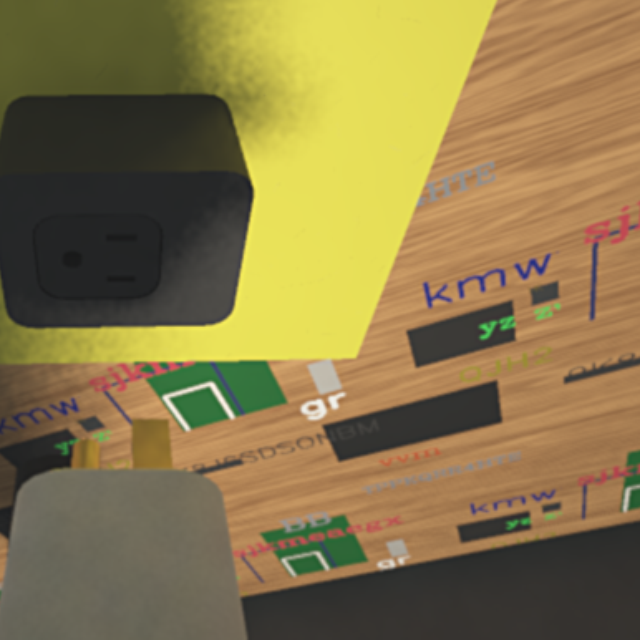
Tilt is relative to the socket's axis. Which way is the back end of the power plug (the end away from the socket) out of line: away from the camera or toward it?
Toward it
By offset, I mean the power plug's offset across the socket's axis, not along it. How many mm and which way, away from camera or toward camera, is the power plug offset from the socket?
3.6 mm away from the camera.
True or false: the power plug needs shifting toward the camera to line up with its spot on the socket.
True
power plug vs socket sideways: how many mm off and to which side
3.9 mm, right
